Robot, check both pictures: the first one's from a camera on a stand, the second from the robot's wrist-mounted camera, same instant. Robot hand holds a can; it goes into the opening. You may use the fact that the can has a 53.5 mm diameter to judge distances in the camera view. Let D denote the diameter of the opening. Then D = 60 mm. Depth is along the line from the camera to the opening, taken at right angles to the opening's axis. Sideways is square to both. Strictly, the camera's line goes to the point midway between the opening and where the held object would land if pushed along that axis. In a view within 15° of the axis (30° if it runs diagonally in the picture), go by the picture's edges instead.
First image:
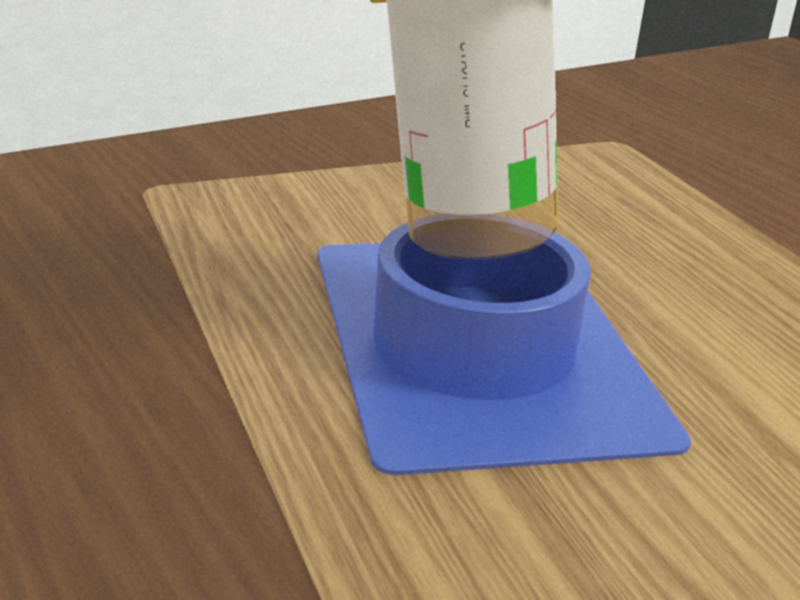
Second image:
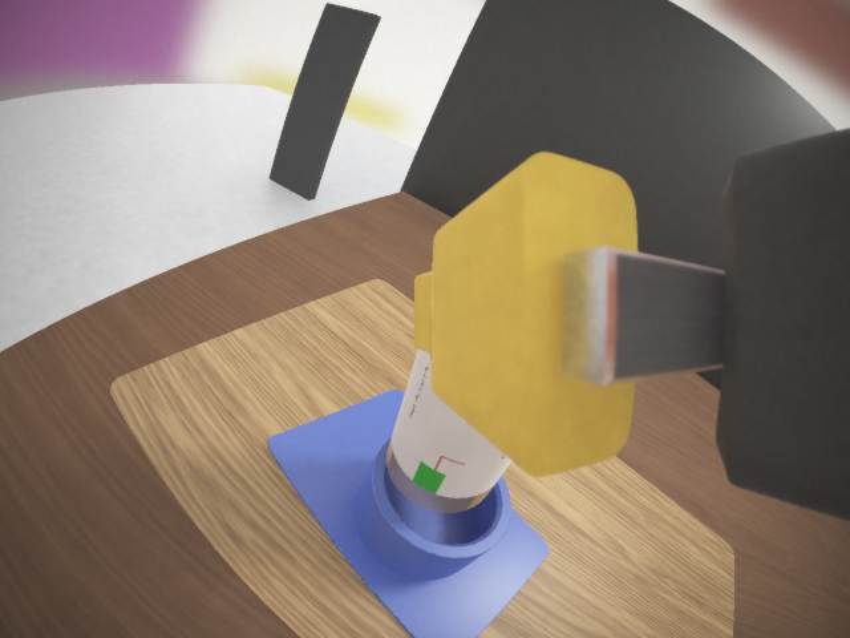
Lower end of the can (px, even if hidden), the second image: (440, 465)
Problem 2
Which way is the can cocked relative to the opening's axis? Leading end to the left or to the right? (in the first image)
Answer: Right
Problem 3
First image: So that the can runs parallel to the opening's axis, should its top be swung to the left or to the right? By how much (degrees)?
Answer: 9.2° right
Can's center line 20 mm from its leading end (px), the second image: (451, 443)
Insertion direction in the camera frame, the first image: [-0.06, 0.87, 0.49]
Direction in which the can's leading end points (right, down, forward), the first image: [0.10, 0.89, 0.44]
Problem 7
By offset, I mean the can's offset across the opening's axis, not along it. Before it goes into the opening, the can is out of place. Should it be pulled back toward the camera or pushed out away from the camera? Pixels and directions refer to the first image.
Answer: Pulled back
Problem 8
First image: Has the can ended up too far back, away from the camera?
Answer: Yes
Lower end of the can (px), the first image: (483, 230)
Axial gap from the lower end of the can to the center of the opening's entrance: 5.9 mm
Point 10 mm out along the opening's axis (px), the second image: (455, 477)
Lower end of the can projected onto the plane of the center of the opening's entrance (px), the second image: (435, 472)
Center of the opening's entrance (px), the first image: (484, 257)
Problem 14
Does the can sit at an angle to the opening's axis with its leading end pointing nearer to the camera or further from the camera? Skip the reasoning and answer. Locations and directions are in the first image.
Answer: Nearer
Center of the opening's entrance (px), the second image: (446, 487)
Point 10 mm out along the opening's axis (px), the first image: (487, 232)
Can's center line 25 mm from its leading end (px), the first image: (479, 164)
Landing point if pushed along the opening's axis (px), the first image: (481, 245)
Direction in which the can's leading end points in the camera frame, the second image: [-0.23, 0.78, 0.59]
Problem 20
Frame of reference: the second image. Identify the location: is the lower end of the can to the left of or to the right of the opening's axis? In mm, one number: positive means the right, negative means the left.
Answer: -9.1
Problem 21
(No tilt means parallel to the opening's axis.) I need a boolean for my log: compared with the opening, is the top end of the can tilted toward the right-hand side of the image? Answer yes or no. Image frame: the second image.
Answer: no
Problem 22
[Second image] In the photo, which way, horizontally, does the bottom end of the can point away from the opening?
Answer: Right
